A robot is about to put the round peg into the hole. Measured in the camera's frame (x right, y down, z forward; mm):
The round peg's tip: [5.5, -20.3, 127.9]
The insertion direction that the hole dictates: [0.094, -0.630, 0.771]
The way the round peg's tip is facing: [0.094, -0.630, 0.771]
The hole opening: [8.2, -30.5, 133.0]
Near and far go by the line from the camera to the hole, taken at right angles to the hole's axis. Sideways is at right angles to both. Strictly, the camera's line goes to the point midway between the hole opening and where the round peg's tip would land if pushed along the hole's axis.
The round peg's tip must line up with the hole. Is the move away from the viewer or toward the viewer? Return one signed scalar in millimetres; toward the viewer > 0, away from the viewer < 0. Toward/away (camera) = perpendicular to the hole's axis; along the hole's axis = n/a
5
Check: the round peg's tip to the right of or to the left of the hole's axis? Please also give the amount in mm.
1 mm left
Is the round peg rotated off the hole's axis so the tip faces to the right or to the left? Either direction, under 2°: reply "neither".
neither
